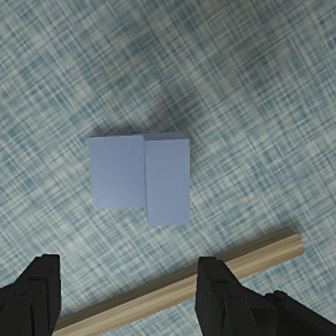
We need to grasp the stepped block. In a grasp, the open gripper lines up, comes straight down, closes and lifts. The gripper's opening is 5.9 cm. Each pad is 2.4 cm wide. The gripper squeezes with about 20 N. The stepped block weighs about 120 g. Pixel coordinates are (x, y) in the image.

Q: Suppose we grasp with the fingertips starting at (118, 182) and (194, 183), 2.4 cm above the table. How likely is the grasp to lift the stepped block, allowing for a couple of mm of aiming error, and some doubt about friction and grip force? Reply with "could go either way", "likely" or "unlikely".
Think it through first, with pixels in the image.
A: Way in: clear.
The fingers overlap it by 3.3 cm from their tips.
Width at the pads: 2.8 cm
Once gripped, the pads press on it head-on.
Weight: about 120 g
Center of mass: (150, 173), 1.3 cm horizontally from the middle of where it's gripped
The pads can hold that.
Answer: likely
